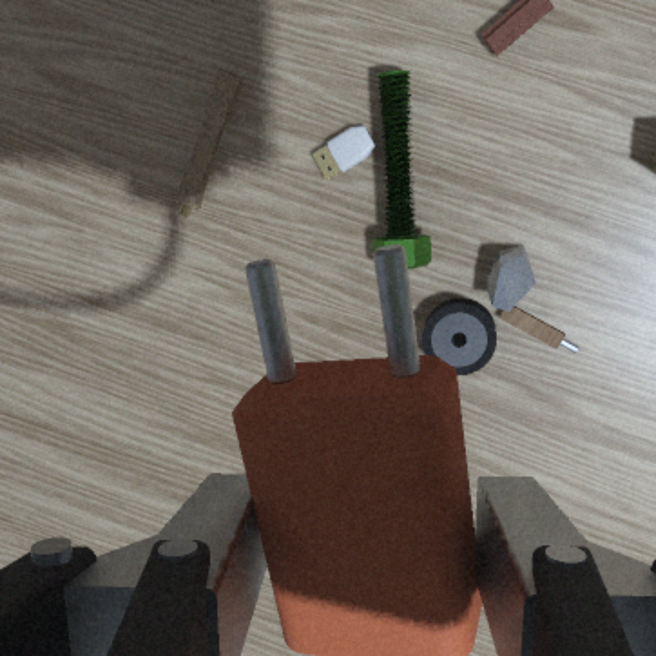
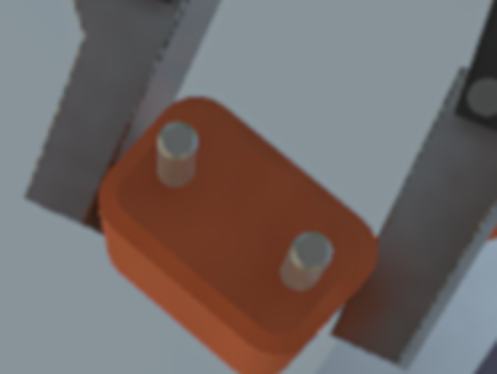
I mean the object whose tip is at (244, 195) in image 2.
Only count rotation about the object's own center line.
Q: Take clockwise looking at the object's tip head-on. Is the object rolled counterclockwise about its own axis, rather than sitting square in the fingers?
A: No
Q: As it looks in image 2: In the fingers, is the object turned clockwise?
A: Yes
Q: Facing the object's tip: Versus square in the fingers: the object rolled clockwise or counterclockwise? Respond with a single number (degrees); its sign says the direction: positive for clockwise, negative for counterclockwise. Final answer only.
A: 15
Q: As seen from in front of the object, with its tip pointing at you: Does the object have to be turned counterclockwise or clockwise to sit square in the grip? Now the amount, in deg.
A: Counterclockwise, 15°
